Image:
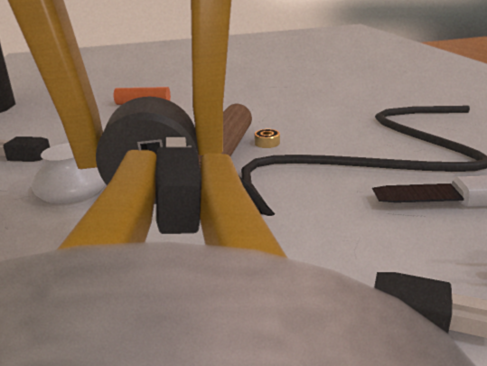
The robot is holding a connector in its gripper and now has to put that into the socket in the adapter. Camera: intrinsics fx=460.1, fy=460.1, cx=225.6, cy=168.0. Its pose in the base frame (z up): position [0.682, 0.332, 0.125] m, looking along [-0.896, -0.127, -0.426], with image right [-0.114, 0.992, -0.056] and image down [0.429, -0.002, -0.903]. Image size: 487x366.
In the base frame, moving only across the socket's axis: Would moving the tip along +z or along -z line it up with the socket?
-z
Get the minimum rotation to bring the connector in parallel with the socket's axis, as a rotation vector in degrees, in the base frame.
[0, 0, -3]
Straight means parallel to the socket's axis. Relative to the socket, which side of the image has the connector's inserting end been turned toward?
Left
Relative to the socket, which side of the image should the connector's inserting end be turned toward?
Right
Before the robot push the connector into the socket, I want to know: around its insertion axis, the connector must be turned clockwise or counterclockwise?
Counterclockwise
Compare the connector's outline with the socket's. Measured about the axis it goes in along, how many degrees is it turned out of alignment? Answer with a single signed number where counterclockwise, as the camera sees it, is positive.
-8 degrees
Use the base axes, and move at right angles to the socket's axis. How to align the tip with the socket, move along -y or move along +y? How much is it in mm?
8.5 mm -y
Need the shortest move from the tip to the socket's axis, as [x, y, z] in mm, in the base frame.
[1.6, -8.5, -2.2]
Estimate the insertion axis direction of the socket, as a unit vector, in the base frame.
[-0.98, -0.18, 0.01]
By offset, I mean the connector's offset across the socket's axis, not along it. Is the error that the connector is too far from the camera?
No
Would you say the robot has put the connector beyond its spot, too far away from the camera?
No
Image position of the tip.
[175, 152]
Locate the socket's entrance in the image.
[152, 157]
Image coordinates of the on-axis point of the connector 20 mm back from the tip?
[177, 177]
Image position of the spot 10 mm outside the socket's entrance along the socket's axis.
[150, 170]
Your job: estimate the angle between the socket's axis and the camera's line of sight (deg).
25
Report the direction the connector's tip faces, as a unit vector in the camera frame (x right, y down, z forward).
[-0.12, -0.43, 0.90]
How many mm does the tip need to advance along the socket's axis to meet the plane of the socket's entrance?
1.7 mm
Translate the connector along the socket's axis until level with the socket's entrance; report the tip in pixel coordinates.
[175, 150]
